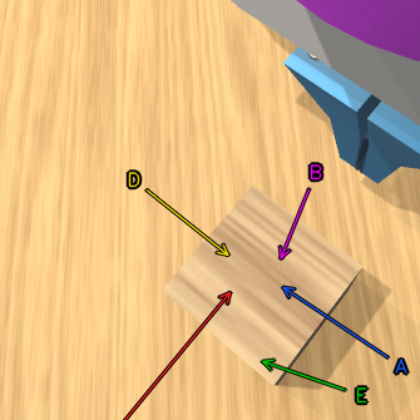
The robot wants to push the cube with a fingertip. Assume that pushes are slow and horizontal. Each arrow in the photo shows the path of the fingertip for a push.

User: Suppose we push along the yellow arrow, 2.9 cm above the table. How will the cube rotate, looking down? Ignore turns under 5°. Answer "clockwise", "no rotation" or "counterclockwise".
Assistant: no rotation
